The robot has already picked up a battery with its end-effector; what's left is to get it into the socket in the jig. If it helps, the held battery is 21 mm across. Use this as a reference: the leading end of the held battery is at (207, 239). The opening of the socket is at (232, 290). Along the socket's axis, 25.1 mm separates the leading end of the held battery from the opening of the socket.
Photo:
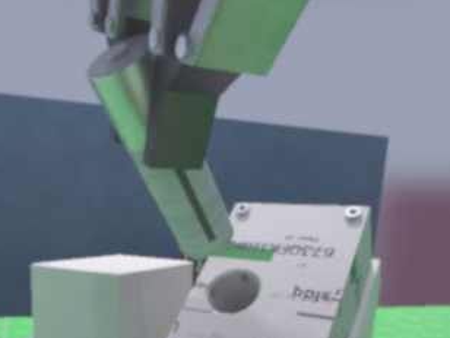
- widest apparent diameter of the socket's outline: 54 px
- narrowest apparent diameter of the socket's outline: 39 px
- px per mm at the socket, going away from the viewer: 1.8
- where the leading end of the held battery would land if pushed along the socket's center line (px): (224, 282)
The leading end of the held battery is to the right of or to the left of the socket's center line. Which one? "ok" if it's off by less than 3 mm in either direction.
ok
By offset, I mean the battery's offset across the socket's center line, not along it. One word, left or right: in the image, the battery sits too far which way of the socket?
left
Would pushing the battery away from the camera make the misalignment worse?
Yes
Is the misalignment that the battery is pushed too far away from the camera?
Yes
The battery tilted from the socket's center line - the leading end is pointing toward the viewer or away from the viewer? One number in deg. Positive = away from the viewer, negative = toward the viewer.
-2
